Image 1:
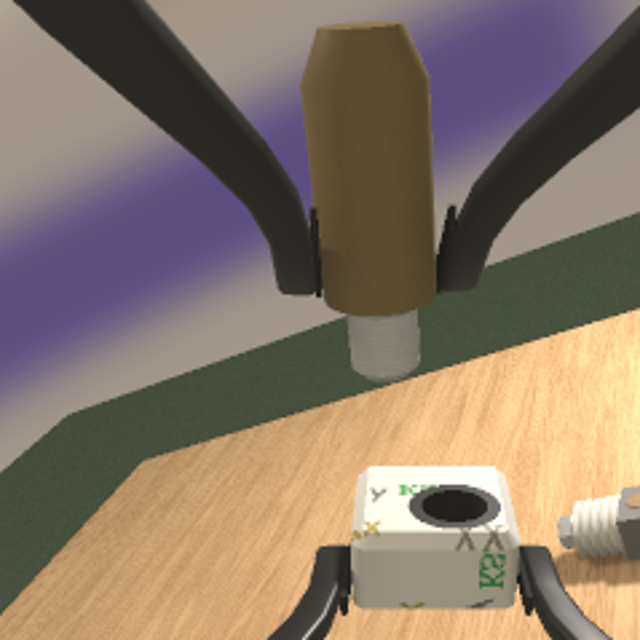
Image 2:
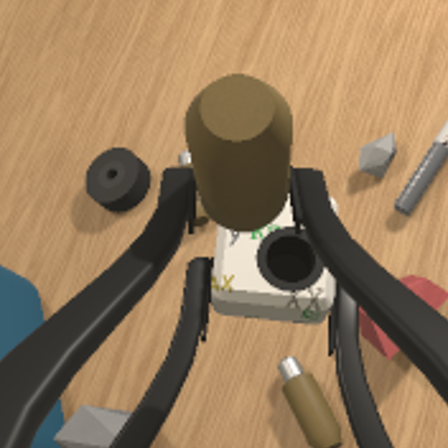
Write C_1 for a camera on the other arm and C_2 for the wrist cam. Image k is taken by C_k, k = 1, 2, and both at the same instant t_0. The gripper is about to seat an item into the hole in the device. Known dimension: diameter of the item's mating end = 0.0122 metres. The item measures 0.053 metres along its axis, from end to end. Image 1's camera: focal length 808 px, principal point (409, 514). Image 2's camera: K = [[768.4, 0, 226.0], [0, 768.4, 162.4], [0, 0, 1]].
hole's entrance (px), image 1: (454, 505)
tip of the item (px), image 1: (386, 371)
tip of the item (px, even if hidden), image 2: (245, 210)
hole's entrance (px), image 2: (290, 258)
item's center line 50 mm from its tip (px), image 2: (237, 115)
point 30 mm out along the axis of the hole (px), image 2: (302, 213)
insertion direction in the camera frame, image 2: [-0.01, 0.45, 0.89]
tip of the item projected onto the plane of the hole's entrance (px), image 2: (241, 251)
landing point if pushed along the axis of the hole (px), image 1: (388, 504)
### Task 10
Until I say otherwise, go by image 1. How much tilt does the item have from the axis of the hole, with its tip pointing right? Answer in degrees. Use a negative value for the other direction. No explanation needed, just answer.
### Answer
3
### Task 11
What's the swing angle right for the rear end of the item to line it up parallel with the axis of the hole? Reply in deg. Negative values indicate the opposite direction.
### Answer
3
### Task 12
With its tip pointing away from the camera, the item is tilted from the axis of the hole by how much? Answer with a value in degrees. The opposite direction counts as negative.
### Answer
5
